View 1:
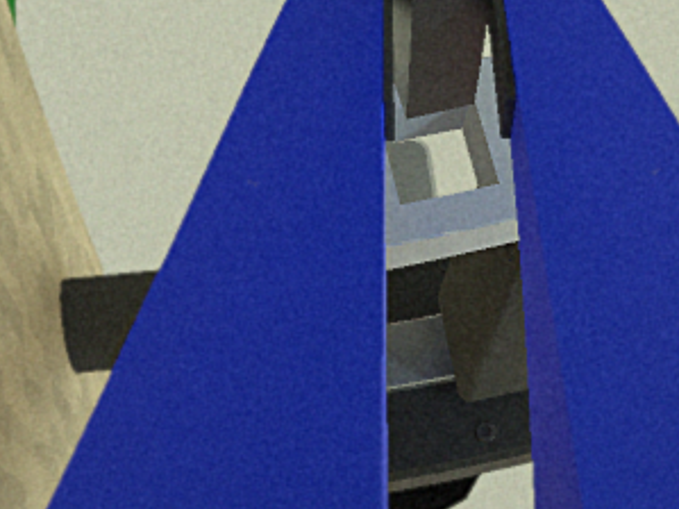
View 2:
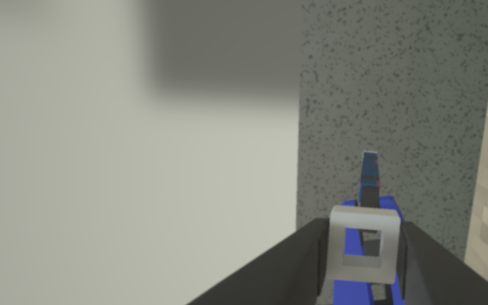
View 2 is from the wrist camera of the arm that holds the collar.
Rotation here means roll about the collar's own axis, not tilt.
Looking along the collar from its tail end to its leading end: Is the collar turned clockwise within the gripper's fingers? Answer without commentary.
Yes

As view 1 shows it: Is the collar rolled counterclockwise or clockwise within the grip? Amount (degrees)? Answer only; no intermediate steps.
Counterclockwise, 2°

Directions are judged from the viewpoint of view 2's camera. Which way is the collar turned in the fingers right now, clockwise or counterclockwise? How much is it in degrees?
Clockwise, 2°
